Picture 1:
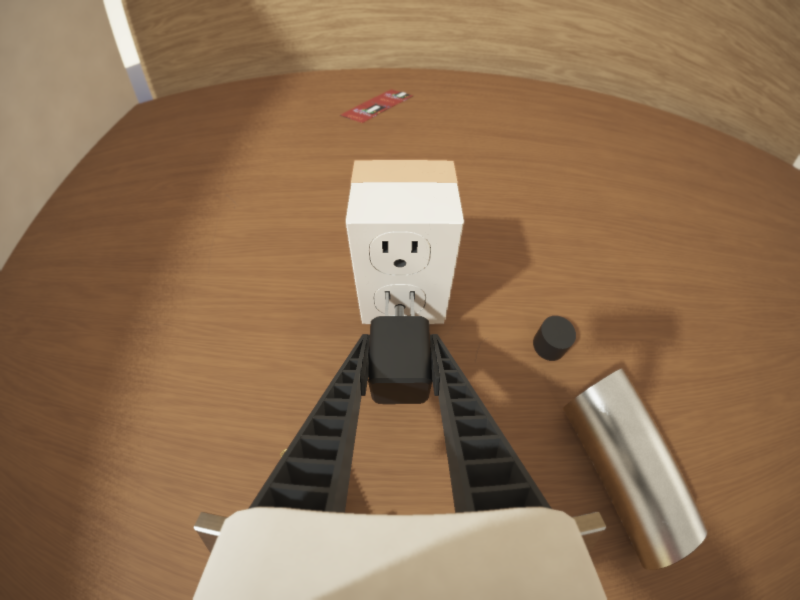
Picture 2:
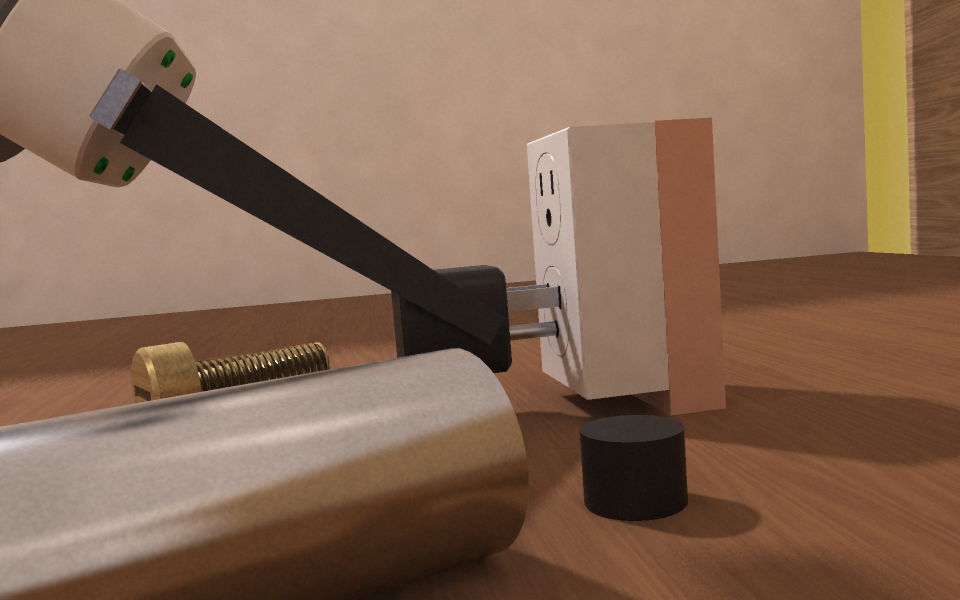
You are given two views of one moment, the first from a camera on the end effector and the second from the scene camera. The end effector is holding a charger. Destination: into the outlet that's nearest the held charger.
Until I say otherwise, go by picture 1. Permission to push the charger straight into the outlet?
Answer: Yes. It's lined up and straight, so slide it straight in.
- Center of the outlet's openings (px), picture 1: [399, 301]
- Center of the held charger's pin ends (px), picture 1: [399, 300]
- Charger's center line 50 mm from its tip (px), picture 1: [400, 391]
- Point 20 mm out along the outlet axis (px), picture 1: [399, 334]
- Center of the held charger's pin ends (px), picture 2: [554, 310]
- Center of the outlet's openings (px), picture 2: [555, 311]
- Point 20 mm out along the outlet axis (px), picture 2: [495, 317]
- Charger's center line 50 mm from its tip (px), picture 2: [402, 326]
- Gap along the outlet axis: 0.2 mm
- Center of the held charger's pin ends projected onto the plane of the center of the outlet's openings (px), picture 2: [554, 310]
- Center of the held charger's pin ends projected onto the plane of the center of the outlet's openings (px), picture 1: [399, 300]
